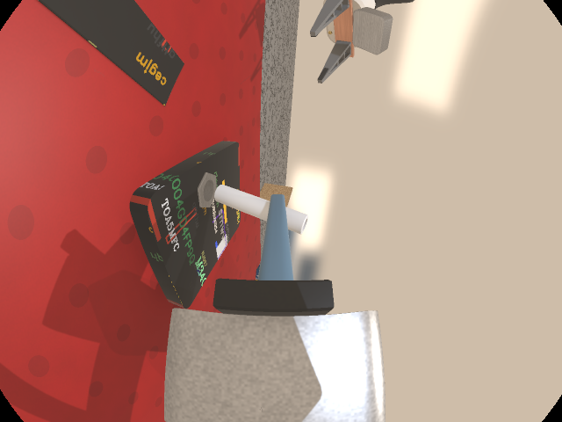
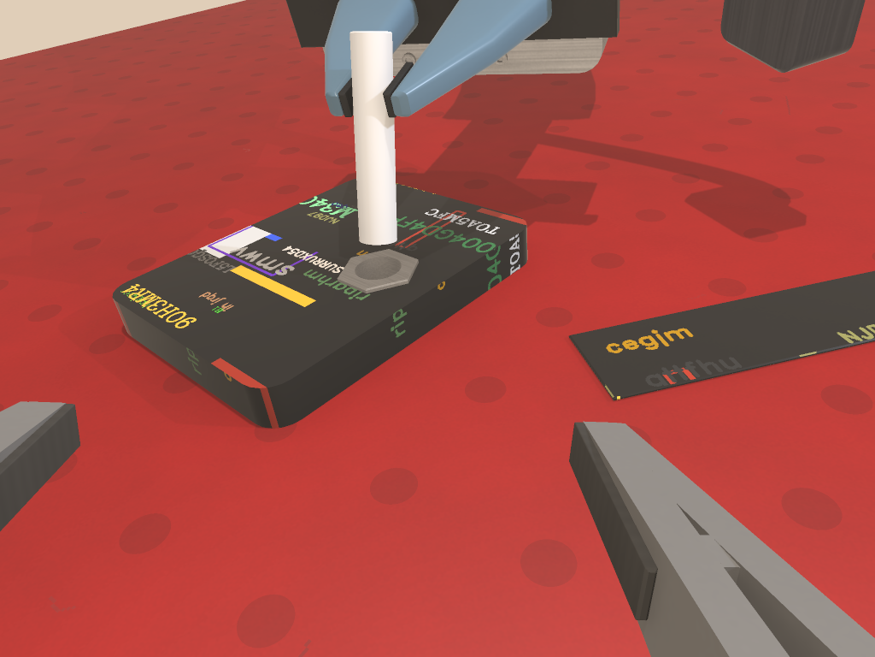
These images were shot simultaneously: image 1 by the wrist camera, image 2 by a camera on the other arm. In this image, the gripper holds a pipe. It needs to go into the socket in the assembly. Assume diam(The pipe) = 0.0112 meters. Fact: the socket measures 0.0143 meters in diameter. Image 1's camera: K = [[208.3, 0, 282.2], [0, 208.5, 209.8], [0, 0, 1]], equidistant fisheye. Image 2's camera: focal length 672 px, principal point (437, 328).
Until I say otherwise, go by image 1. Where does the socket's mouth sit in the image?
(208, 190)
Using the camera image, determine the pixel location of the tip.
(219, 193)
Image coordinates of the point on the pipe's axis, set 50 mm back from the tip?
(293, 220)
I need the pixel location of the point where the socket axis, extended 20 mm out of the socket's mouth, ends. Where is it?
(237, 195)
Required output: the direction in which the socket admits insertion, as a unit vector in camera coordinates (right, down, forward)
[-0.98, -0.17, 0.12]
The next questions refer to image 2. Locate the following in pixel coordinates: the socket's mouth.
(378, 267)
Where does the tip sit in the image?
(378, 239)
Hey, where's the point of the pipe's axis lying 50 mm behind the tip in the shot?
(371, 58)
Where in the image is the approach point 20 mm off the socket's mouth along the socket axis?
(368, 206)
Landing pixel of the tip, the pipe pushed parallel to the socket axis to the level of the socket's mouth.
(382, 266)
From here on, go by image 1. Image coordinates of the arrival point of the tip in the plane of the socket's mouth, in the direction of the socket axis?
(207, 191)
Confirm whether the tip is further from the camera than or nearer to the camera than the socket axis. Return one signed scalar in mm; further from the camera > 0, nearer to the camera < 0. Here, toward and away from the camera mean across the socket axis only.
-1
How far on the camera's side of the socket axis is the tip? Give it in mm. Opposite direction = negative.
+1
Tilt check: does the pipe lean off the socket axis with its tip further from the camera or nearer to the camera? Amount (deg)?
further, 9°
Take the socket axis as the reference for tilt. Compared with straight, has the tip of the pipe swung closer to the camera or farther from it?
farther
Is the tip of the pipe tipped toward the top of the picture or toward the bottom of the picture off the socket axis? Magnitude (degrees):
up, 9°
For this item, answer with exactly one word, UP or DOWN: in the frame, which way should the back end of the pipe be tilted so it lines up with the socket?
UP
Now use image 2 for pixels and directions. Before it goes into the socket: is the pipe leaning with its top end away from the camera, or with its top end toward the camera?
away
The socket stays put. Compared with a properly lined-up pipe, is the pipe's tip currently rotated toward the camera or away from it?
The tip is rotated 11° toward the camera.
